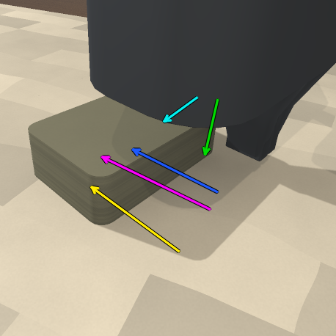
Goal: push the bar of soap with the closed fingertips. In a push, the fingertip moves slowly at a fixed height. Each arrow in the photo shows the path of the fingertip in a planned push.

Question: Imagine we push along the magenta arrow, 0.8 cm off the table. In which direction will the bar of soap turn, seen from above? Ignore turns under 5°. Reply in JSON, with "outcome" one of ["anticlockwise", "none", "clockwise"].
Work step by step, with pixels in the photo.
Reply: The push goes from [209, 209] to [102, 157].
In the photo, it goes mostly left.
The center of mass is at [129, 139]. Projected to the push's height, it's at [128, 146].
The push's line passes below the center of mass.
Pushing left, below the center of mass, turns it clockwise.
Answer: {"outcome": "clockwise"}
